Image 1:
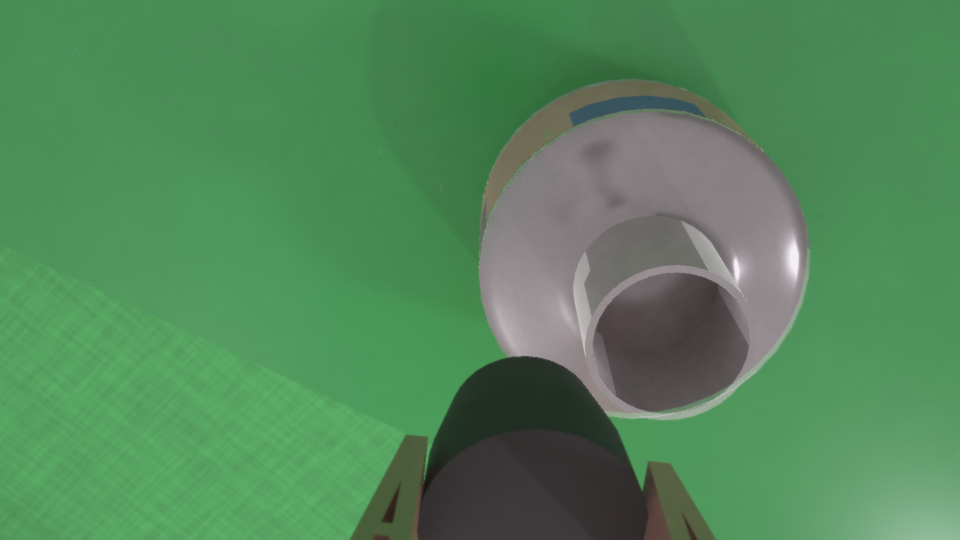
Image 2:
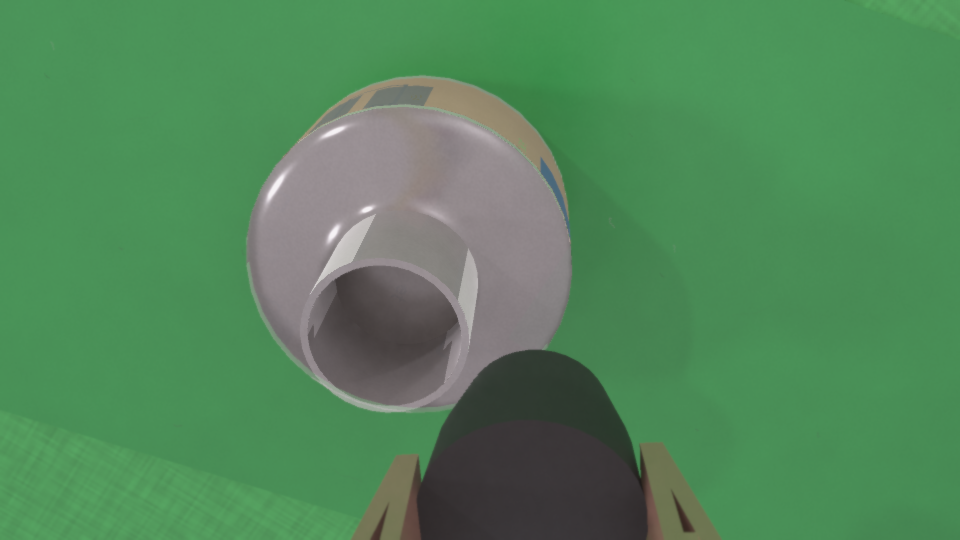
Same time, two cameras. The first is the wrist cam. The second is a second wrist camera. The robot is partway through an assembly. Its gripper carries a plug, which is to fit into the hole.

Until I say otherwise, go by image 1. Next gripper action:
Shift the plug 3.3 cm to the right and 1.1 cm away from the viewer. Then guide it straight in.
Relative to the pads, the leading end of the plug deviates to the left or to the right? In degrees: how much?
Left, 3 degrees
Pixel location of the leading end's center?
(522, 421)
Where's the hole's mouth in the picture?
(670, 345)
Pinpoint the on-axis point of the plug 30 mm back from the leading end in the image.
(532, 520)
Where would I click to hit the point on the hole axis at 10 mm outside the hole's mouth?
(678, 365)
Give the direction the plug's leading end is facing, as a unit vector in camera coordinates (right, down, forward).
[-0.01, -0.37, 0.93]
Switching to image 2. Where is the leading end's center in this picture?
(536, 415)
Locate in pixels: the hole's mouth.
(384, 337)
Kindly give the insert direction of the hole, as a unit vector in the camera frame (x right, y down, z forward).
[0.06, -0.37, 0.93]
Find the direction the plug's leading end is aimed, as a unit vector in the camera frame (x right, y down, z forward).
[0.08, -0.36, 0.93]
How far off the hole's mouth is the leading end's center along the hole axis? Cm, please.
3.9 cm
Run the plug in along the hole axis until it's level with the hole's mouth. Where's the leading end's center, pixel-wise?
(537, 327)
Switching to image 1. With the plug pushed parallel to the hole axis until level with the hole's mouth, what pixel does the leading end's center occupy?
(517, 332)
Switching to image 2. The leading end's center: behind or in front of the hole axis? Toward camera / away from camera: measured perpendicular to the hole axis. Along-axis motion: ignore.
In front
